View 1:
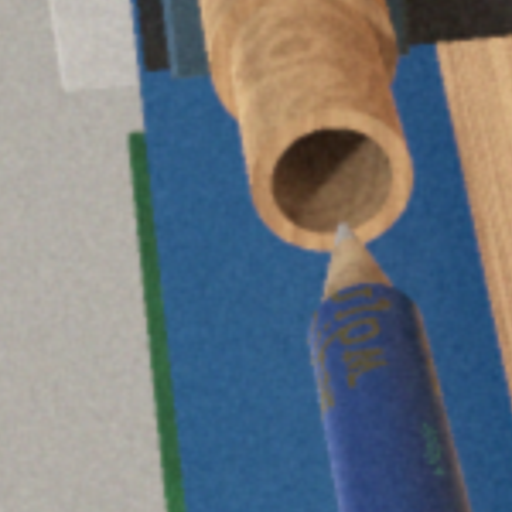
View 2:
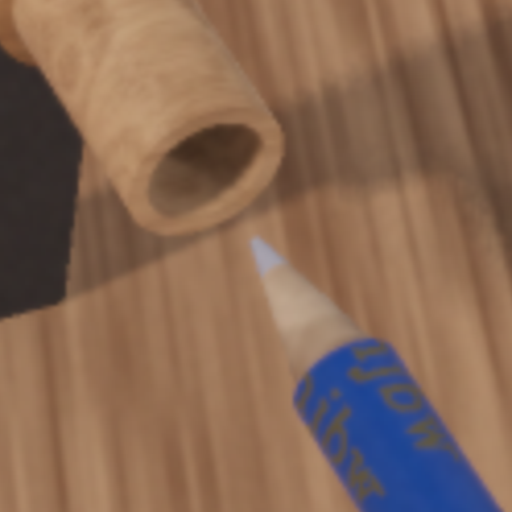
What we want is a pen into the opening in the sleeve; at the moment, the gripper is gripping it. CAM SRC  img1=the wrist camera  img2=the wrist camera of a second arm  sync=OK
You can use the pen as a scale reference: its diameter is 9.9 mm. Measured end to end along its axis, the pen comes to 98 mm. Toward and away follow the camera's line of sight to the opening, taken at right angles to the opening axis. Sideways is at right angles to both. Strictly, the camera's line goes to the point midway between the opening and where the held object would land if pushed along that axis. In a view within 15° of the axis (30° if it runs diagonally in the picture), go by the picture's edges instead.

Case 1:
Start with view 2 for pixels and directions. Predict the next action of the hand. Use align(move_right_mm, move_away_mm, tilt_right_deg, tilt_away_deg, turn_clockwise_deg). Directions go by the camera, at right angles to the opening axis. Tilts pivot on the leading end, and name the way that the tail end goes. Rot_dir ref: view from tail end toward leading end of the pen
align(-0.3, -0.2, 0, 0, 0)
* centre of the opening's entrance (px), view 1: (332, 181)
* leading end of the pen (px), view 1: (343, 227)
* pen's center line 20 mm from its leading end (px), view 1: (369, 348)
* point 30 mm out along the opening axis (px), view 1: (372, 355)
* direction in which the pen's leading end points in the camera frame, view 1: [-0.19, -0.53, 0.83]
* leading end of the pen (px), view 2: (255, 241)
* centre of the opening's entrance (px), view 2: (206, 171)
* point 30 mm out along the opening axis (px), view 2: (361, 410)
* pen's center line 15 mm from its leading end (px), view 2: (332, 360)
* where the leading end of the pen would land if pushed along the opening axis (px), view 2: (209, 171)
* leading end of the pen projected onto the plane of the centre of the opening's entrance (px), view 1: (332, 178)
